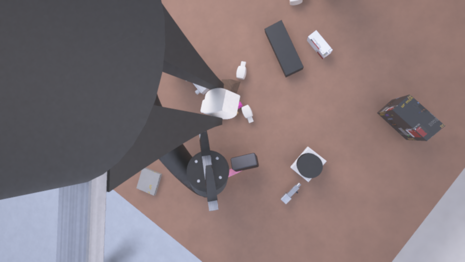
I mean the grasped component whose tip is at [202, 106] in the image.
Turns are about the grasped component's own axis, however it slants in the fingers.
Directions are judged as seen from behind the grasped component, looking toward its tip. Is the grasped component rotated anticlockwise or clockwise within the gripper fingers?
Clockwise
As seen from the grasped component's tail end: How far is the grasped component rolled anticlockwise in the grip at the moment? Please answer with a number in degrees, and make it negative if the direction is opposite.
-11
